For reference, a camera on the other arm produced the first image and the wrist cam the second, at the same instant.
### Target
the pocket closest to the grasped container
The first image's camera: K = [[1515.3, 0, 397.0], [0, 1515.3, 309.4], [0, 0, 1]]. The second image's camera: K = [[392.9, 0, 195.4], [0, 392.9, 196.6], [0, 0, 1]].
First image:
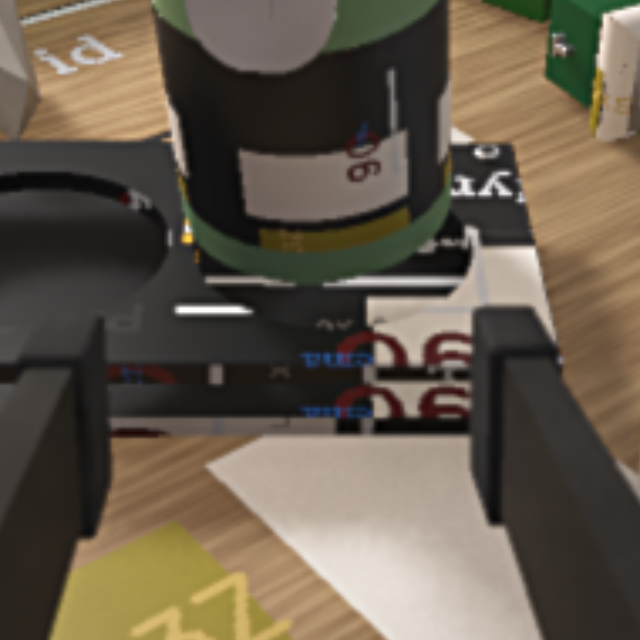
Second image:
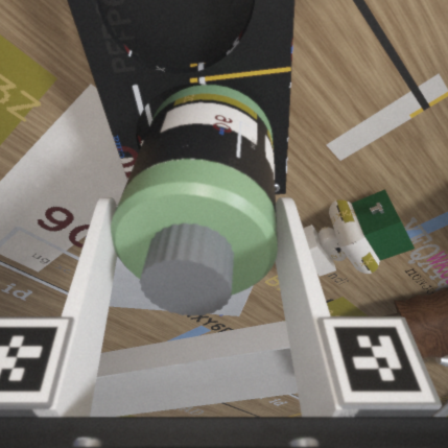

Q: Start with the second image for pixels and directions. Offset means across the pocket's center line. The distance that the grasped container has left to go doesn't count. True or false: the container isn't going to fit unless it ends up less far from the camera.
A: False
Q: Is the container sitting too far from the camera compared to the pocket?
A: No
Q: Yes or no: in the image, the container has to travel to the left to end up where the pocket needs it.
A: Yes
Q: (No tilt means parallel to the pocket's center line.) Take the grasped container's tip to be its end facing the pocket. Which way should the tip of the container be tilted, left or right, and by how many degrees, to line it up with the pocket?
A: Left, 7 degrees
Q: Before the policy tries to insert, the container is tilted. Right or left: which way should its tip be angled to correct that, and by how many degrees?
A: Left, 7 degrees
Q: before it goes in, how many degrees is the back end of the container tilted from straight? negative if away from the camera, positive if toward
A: +4°
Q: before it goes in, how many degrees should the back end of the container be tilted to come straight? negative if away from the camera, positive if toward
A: -4°
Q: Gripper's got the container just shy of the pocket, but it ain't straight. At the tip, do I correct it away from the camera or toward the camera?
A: Toward
